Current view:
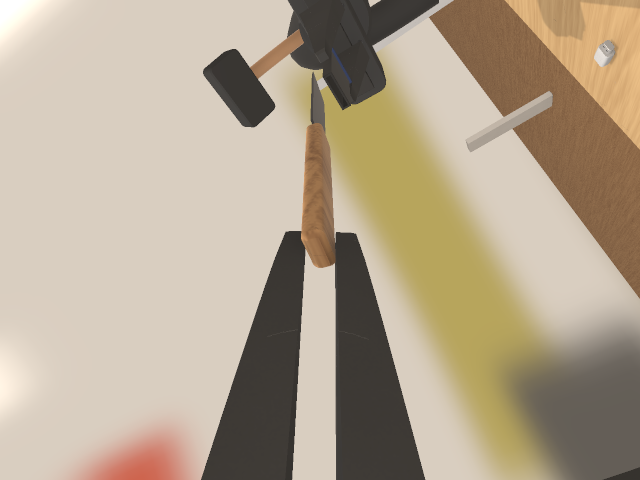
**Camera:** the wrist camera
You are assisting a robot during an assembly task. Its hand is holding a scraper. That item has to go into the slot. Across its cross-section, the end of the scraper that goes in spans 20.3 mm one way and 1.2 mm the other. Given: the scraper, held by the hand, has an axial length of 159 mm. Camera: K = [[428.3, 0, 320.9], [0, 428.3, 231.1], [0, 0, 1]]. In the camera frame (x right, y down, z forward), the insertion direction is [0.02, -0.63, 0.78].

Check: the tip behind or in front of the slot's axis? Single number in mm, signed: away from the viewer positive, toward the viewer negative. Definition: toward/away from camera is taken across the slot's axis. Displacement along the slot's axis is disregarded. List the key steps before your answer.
Tip at (318, 87), slot at (337, 91)
Gap along the axis ≈ 1.5 mm
Pushed straight in, it lands at (318, 86)
Its miss has a component of 5.0 px toward the viewer
Scale that way ≈ 1.56 px/mm
Offset = 5.0 / 1.56 = 3.2 mm
Final answer: -3.2

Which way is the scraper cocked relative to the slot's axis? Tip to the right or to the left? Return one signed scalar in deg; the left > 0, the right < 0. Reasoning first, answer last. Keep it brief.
Tip at (318, 87)
50 mm back along its center line: (318, 119)
If it were straight, that would be at (315, 121)
The difference has a component of 2.6 px to the right
At about 1.86 px/mm, that's 2.6 / 1.86 = 1.4 mm
Its rear end leans asin(1.4 / 50) = 2° that way, so its tip points to the left
Final answer: 2

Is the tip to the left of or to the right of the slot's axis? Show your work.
Tip at (318, 87), slot at (337, 91)
Gap along the axis ≈ 1.5 mm
Pushed straight in, it lands at (318, 86)
Its miss has a component of 18.9 px to the left
Scale that way ≈ 1.58 px/mm
Offset = 18.9 / 1.58 = 12.0 mm
Final answer: left

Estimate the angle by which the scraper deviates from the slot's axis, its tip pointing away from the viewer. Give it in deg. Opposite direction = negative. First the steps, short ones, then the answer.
If it were straight, the scraper would be seen about 21° from end-on
It's seen about 19° from end-on
Its rear end leans 21 - 19 = 2° toward the viewer, so its tip points away from the viewer
Final answer: 2

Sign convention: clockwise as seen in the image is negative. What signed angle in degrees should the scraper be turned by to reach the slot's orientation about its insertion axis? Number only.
12

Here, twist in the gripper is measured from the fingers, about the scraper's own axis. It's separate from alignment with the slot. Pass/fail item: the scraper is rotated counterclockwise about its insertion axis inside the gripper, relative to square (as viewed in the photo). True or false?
True

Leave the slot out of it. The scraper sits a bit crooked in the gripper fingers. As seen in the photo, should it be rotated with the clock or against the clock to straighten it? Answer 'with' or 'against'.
with

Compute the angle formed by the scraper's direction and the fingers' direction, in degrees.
2

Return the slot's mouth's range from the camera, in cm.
28.7 cm

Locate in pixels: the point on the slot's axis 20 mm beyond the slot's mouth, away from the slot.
(337, 104)

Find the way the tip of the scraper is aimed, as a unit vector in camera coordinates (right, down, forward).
[-0.01, -0.62, 0.79]
